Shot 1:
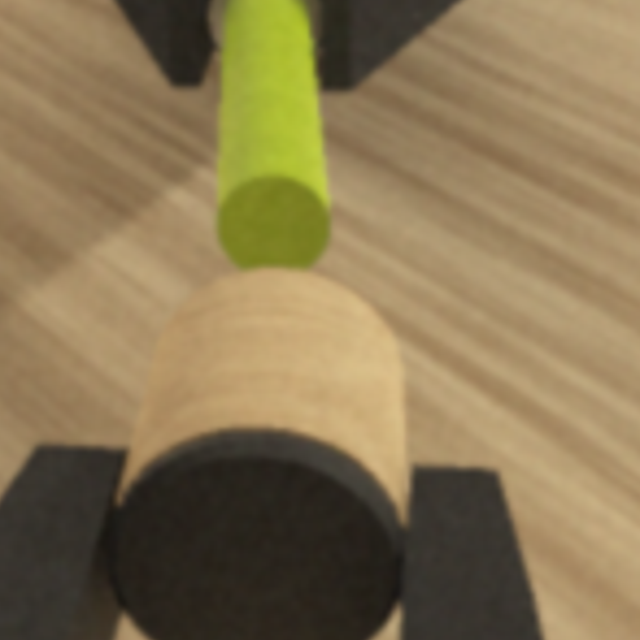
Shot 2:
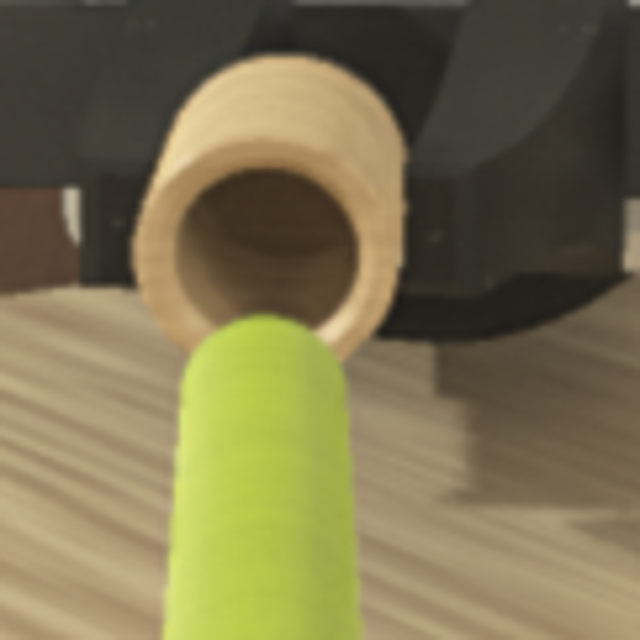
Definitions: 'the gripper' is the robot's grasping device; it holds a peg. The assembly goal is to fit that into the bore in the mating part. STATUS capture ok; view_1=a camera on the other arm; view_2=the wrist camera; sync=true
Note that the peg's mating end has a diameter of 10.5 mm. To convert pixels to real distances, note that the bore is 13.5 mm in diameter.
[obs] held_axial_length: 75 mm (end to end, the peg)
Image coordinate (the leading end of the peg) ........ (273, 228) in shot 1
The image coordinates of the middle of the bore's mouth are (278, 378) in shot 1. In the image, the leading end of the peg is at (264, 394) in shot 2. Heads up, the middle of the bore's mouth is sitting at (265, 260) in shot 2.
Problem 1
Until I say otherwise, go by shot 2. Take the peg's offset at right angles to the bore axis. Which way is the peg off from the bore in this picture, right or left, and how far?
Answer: Right, 2 mm
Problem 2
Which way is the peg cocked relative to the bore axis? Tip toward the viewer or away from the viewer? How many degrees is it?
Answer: away, 1°
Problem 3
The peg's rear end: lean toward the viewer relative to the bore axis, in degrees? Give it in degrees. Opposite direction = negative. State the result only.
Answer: 1
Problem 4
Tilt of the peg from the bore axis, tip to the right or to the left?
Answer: left
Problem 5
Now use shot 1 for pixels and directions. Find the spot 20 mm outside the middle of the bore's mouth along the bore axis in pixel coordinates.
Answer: (291, 266)
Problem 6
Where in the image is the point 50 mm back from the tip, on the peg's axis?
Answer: (267, 56)
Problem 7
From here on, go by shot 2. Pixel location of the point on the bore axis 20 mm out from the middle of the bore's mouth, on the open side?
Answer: (244, 350)
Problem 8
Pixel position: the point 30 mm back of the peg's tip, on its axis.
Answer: (263, 576)
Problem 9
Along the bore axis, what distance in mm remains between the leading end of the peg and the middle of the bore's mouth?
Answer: 28 mm
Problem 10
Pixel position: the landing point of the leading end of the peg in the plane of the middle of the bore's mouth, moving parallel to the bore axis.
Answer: (293, 261)
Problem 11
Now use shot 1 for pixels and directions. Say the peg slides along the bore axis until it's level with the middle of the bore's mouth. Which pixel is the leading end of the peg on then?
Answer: (252, 379)
